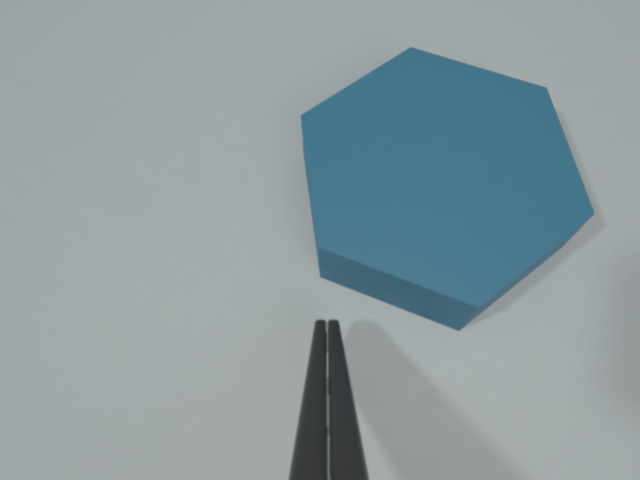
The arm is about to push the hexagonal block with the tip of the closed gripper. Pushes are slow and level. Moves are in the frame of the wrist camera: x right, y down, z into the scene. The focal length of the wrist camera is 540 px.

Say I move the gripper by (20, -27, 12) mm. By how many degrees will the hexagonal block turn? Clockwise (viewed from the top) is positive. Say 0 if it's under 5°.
0

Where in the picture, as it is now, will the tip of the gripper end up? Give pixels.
(396, 238)

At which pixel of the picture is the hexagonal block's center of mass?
(433, 182)
